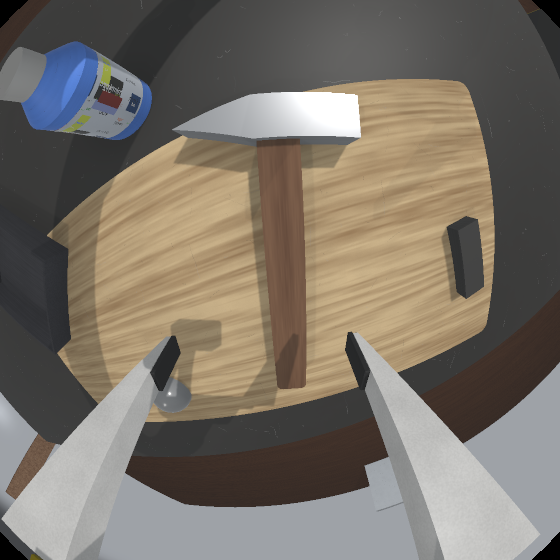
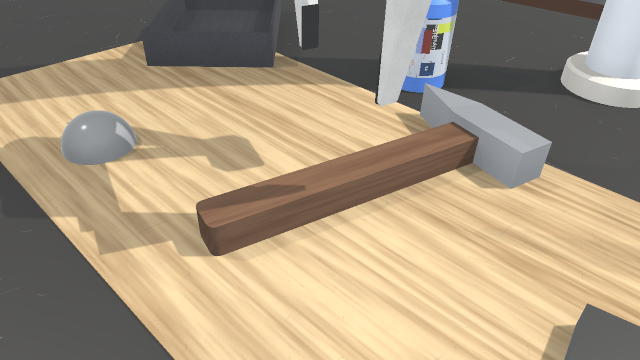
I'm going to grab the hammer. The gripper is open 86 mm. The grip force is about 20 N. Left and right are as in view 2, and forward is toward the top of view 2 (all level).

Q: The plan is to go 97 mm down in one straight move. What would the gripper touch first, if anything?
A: The table
